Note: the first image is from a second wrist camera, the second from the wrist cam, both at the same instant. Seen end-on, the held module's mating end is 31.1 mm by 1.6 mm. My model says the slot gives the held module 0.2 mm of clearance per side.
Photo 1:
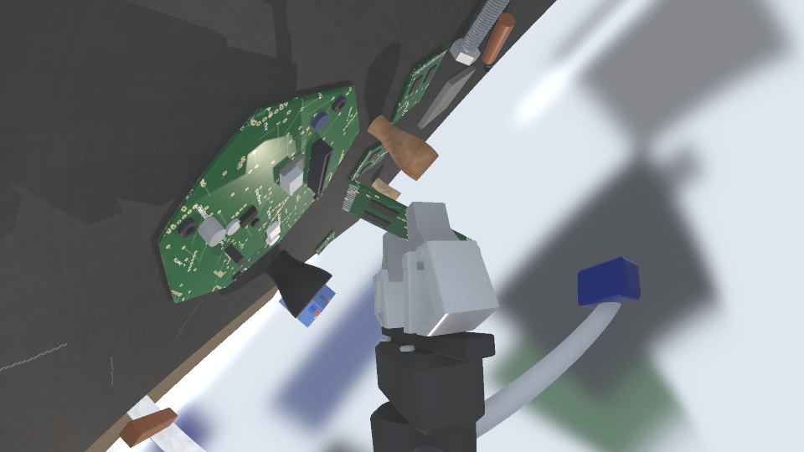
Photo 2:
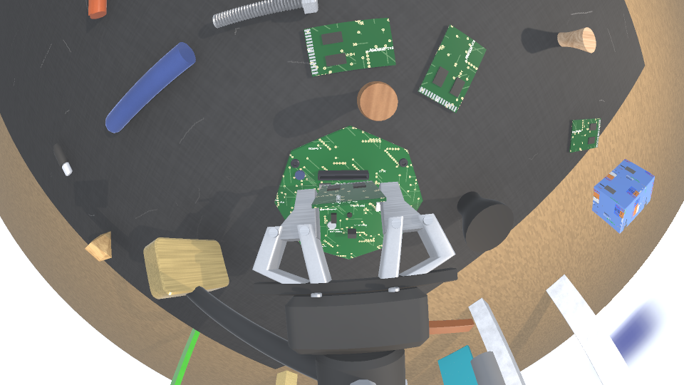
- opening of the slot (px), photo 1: [324, 174]
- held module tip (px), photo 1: [345, 195]
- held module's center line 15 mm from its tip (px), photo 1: [377, 211]
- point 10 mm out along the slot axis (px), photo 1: [341, 190]
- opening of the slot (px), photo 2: [343, 177]
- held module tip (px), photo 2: [347, 184]
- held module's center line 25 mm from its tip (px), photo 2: [348, 191]
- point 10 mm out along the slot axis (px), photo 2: [343, 183]
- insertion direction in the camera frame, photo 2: [-0.01, -0.45, 0.89]
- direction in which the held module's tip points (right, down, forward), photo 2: [0.01, -0.18, 0.98]
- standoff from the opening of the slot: 12.2 mm
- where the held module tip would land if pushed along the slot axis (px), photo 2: [346, 176]
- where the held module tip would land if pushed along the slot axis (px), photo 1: [324, 176]
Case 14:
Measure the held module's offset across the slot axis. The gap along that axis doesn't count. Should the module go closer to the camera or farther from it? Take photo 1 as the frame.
Closer
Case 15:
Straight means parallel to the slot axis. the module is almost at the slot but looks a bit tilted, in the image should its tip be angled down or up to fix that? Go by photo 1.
its tip should be angled up.
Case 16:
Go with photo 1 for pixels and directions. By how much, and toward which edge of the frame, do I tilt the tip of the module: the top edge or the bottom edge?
15.3° toward the top edge
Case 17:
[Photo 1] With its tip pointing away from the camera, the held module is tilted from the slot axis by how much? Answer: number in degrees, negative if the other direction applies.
-6.3
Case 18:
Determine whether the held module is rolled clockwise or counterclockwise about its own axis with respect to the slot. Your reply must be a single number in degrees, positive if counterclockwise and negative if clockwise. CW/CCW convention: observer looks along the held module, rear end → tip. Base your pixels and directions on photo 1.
5.3
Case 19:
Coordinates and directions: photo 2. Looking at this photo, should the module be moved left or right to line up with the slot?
It should be moved left.
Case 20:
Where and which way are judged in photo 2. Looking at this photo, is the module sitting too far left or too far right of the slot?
It's sitting too far right.
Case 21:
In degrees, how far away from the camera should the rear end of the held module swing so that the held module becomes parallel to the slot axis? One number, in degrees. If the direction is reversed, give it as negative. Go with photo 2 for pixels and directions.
16.5
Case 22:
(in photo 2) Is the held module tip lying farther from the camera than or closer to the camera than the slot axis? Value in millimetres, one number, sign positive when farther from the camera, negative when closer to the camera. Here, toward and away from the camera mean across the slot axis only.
-0.3
